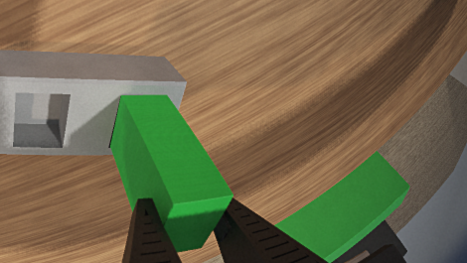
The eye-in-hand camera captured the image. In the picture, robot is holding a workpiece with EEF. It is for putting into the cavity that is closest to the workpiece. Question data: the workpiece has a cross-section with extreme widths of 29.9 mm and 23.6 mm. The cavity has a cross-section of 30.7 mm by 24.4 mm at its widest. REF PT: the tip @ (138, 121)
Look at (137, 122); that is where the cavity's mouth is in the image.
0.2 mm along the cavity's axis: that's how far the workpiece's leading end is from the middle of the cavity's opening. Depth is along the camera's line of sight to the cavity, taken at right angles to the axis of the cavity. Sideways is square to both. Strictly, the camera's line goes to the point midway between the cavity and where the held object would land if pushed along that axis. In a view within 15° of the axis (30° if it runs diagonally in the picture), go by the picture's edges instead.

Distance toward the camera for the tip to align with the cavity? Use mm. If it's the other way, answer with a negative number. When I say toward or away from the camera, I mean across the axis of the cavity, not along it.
-0.9
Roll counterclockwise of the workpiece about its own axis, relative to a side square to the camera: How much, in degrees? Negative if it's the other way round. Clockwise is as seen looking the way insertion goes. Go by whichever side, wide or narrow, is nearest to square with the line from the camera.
-34
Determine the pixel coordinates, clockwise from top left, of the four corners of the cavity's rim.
(120, 95), (167, 95), (152, 146), (108, 147)
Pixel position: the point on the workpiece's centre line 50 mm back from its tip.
(174, 196)
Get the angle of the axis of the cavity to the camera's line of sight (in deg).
41°
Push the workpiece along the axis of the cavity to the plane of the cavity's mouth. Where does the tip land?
(138, 121)
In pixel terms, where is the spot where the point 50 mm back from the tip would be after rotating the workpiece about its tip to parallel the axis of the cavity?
(174, 196)
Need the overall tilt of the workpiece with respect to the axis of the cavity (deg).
0°
